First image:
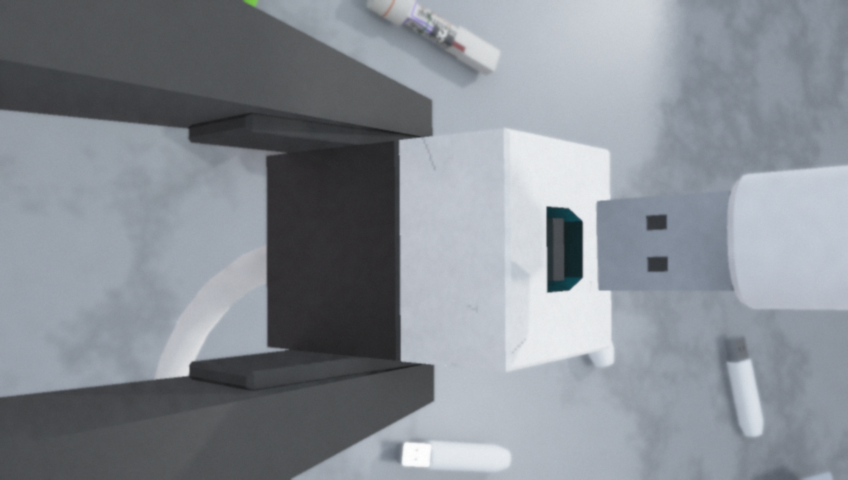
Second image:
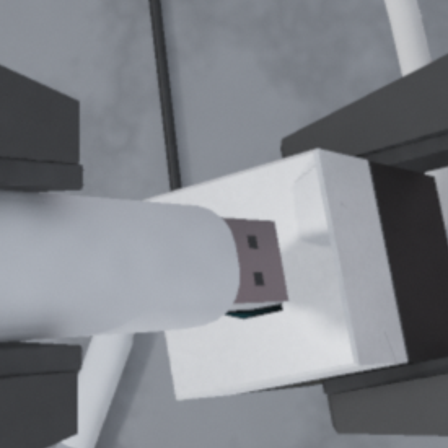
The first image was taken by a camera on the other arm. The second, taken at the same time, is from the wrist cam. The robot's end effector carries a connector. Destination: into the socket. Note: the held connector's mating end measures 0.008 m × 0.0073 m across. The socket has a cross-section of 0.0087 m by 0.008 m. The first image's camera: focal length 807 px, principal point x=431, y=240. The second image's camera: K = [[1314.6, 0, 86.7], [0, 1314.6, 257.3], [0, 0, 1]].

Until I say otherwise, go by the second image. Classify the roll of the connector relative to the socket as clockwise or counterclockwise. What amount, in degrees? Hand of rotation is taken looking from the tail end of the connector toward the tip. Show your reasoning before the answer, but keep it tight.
Across its tip, its midline runs from x=243, y=228 to x=257, y=307
Matched to the socket, that would run from x=242, y=228 to x=258, y=307
So it's rolled about 2° clockwise
Final answer: clockwise, 2°
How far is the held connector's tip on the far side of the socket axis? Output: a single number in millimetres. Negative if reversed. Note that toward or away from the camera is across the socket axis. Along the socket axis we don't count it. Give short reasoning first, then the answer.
The second image: tip at x=250, y=267, socket at x=243, y=278
The first image: tip at x=613, y=246, socket at x=565, y=249
Let g be the gap along the axis, d the offset away from the second image's camera, and s the offset downward in the second image
s ≈ -1.1 mm
In the second image it looks -0.7 mm out along the axis: 0.48 g + 0.88 d + 0.01 s = -0.7
In the first image it looks 4.3 mm out along the axis: 0.88 g + 0.46 d + 0.12 s = 4.3
Solving: g = 7.6 mm, d = -4.9 mm
Final answer: -4.9
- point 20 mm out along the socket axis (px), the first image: x=769, y=248
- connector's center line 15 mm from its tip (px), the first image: x=785, y=240
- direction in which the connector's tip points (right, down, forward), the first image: [-0.79, 0.04, 0.61]
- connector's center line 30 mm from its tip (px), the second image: x=72, y=267
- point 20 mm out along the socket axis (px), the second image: x=139, y=273
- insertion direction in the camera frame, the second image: [0.58, 0.03, 0.81]
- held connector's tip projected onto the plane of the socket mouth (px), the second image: x=285, y=270
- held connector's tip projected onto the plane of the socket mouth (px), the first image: x=540, y=247
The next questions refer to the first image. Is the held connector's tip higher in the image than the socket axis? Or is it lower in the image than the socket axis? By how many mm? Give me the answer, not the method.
higher, 0.2 mm
